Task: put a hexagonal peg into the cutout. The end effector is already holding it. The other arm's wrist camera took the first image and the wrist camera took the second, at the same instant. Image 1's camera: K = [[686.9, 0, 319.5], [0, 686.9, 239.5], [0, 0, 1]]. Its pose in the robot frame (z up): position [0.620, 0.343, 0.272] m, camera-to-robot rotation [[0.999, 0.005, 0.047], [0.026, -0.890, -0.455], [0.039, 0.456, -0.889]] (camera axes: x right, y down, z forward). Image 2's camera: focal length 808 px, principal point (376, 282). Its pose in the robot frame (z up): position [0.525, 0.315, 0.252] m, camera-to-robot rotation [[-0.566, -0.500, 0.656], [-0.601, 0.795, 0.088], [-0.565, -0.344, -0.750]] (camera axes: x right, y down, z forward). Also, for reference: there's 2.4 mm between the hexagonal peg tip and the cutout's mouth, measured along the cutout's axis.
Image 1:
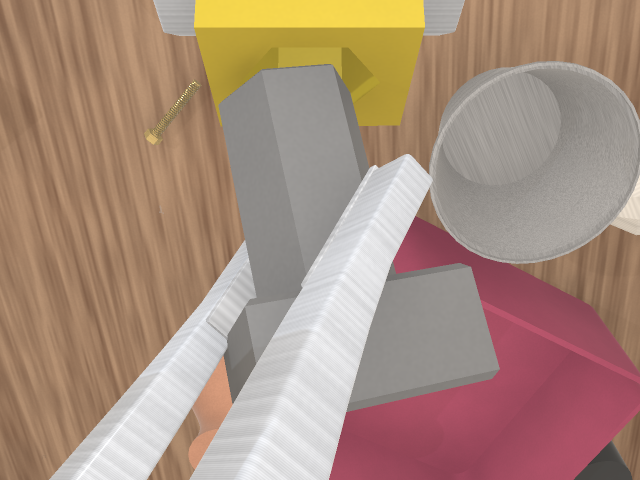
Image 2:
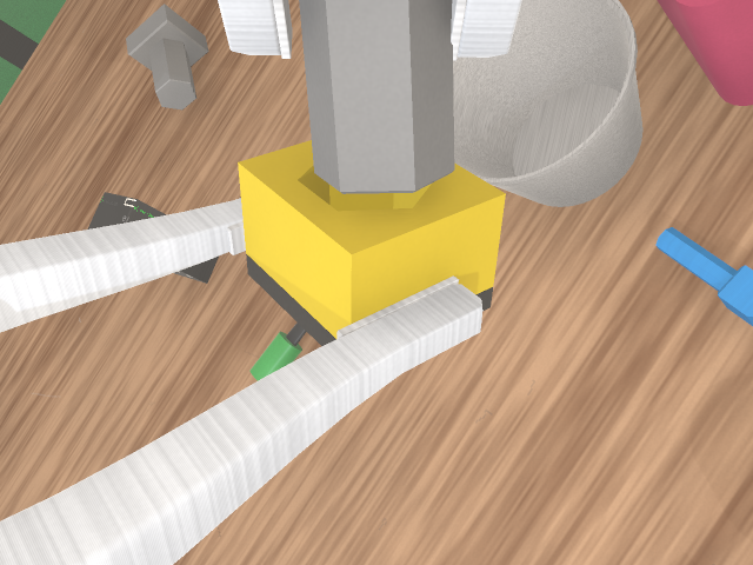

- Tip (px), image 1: (285, 95)
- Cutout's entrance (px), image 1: (310, 82)
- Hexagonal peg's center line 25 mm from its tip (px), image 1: (317, 236)
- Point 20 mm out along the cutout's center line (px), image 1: (310, 193)
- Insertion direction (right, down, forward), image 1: [-0.01, -0.95, 0.31]
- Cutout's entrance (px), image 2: (368, 177)
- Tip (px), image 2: (383, 174)
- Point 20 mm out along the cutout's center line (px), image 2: (370, 62)
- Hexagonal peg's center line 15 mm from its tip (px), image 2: (379, 81)
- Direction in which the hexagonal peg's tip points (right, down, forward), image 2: [0.05, 0.91, 0.42]
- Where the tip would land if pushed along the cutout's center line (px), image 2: (383, 187)
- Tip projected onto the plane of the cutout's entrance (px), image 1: (285, 83)
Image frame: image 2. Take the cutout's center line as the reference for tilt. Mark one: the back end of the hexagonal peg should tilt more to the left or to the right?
right
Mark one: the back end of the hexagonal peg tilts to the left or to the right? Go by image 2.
left
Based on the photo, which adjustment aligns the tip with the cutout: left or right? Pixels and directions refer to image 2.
Left
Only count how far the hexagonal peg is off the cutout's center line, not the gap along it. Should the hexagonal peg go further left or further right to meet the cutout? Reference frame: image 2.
left
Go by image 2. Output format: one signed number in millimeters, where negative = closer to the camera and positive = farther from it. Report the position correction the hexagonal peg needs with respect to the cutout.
3.3
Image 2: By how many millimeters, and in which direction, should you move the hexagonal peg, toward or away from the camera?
3.3 mm away from the camera
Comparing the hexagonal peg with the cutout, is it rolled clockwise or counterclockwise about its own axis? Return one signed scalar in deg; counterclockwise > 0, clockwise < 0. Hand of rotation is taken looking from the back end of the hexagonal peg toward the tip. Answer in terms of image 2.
-12
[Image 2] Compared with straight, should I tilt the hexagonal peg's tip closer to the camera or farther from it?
Farther from the camera.
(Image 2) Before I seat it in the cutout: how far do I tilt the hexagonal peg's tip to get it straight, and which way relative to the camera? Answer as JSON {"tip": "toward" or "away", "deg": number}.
{"tip": "away", "deg": 12}
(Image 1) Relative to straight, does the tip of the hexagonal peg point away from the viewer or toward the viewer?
toward
